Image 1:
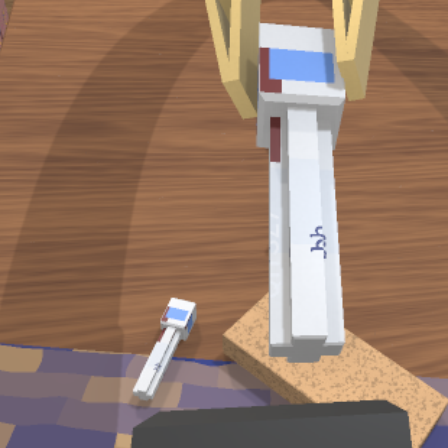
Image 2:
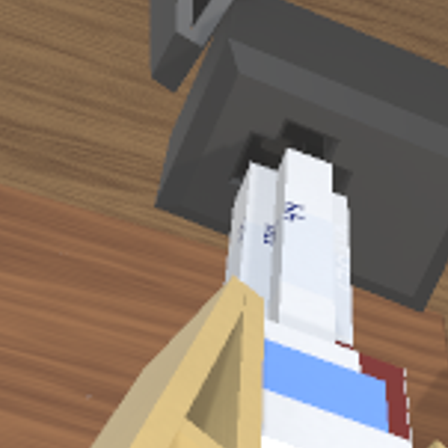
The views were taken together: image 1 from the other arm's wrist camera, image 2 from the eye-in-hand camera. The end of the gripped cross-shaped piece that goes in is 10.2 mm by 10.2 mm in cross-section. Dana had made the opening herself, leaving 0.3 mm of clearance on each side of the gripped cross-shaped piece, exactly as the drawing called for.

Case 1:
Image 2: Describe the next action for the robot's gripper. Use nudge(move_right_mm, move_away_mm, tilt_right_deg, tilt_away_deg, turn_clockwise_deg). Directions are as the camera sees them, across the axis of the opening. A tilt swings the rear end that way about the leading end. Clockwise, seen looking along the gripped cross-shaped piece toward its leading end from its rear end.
nudge(-0.1, 1.4, 0, 0, 2)
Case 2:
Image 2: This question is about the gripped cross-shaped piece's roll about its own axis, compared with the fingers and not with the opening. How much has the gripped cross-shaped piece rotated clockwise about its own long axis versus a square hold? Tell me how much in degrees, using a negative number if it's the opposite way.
-20
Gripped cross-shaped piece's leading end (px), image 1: (306, 351)
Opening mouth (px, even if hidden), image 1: (305, 421)
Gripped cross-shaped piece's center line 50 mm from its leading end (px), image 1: (298, 87)
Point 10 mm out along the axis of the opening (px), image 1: (302, 349)
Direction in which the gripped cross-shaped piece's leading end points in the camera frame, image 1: [0.10, 0.85, -0.52]
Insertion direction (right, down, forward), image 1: [0.10, 0.85, -0.52]
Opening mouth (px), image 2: (290, 176)
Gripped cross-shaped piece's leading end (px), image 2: (290, 199)
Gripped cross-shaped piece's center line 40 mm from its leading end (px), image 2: (282, 405)
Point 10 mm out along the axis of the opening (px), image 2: (289, 215)
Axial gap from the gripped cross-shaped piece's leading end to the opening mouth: 9.2 mm
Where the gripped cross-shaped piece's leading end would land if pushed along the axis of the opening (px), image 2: (292, 164)
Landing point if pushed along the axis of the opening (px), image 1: (308, 418)
